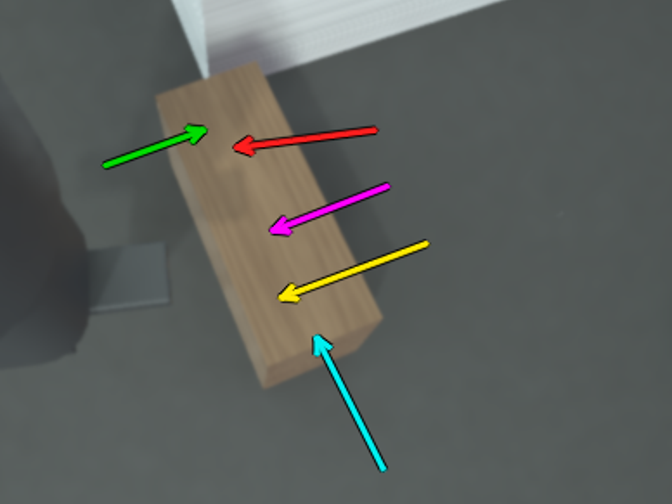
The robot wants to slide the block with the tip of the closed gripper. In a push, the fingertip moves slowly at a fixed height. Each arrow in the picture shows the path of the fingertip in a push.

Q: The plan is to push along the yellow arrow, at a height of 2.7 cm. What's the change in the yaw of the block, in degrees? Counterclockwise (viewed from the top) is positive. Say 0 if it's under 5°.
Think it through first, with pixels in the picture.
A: The push goes from (426, 243) to (281, 297).
In the picture, it goes mostly left.
The center of mass is at (260, 228). Projected to the push's height, it's at (259, 232).
The push's line passes below the center of mass.
Pushing left, below the center of mass, turns it clockwise.
Answer: -32
